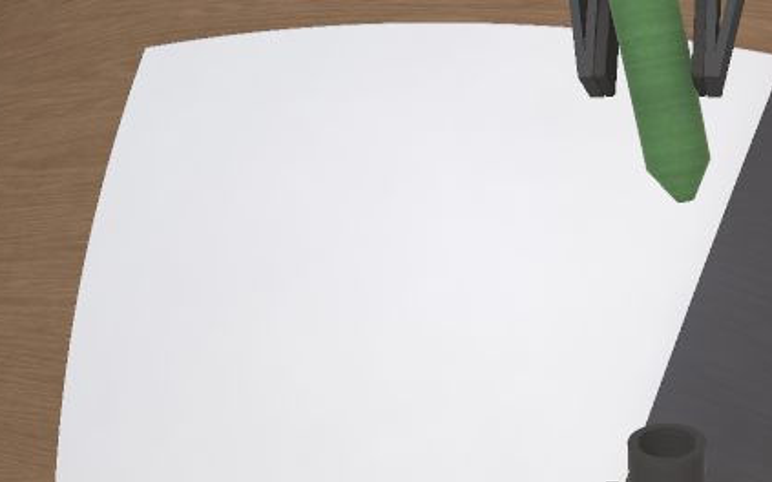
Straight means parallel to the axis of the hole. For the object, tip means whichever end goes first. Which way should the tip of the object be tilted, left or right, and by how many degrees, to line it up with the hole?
Left, 11 degrees

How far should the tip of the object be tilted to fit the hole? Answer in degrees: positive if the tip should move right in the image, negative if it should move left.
-11°

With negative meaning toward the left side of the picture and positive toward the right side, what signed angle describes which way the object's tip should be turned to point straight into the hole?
-11°

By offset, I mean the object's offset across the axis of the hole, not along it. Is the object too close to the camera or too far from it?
Too far

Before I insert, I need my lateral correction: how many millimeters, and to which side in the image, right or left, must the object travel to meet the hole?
3.2 mm, left

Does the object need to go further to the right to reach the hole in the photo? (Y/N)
N

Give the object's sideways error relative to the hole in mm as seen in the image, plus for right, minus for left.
+3.2 mm
